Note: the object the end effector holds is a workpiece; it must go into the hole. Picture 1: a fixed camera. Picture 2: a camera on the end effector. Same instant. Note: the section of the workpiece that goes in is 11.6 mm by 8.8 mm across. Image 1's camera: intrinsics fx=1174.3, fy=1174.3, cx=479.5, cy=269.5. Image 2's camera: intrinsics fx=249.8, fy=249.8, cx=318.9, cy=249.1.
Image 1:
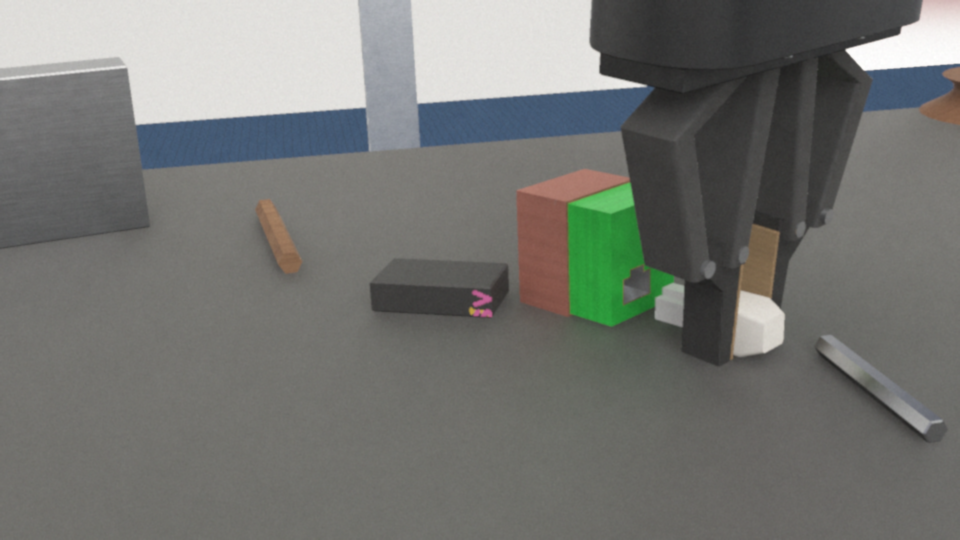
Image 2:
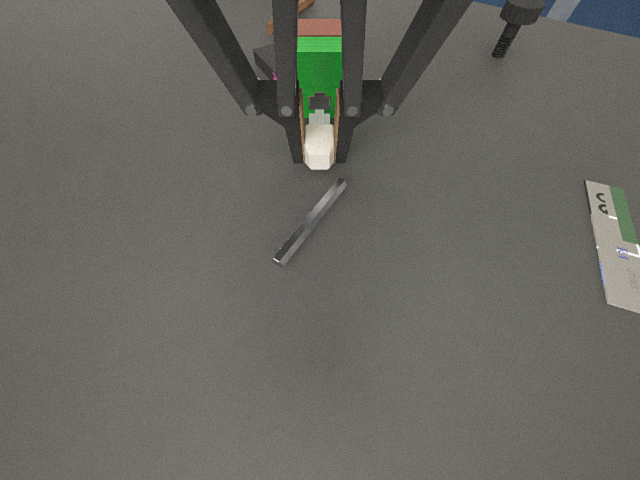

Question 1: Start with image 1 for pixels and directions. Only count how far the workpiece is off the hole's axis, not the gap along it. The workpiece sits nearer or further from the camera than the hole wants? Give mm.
Further, 1 mm.
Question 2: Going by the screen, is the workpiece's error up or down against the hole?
The error is down on the screen.
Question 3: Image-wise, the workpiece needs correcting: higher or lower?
Higher
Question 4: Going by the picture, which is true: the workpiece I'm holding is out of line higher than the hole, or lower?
lower
